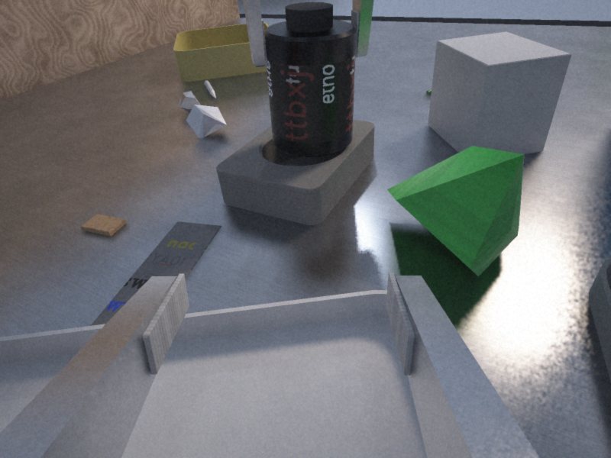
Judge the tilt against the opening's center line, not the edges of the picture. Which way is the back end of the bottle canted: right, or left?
It's canted right.

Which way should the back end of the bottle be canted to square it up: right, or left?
It should be canted left.

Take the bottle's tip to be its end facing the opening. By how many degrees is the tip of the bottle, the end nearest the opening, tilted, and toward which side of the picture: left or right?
2.4° to the left

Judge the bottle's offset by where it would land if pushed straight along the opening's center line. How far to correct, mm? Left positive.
7.6 mm

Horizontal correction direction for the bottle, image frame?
left
